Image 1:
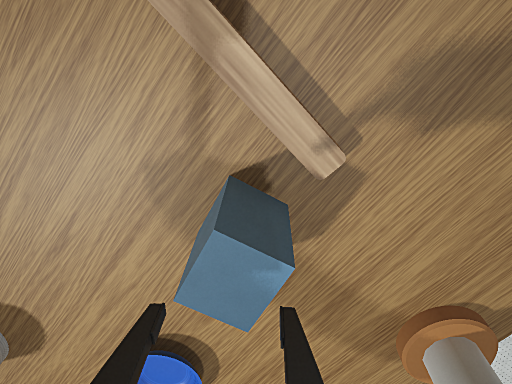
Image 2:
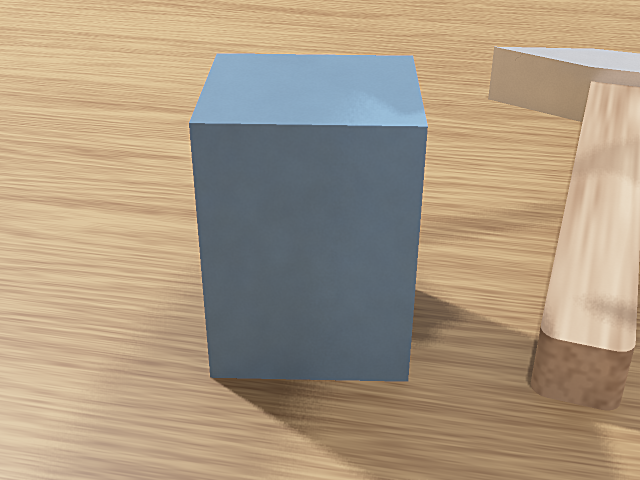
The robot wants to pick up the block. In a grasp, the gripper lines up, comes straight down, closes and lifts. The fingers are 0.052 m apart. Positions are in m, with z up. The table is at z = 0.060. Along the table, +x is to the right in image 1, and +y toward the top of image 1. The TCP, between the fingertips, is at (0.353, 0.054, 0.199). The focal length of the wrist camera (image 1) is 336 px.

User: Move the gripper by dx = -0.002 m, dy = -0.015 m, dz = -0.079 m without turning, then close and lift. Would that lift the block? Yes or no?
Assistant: No
